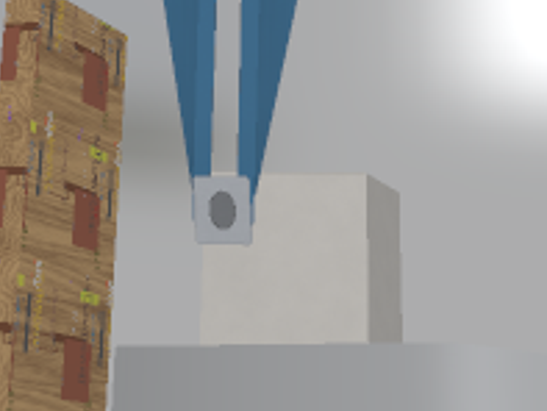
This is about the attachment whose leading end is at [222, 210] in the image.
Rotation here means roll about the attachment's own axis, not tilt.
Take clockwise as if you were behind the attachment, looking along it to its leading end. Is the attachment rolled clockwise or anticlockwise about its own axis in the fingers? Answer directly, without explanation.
Clockwise

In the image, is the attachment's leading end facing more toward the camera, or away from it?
Toward
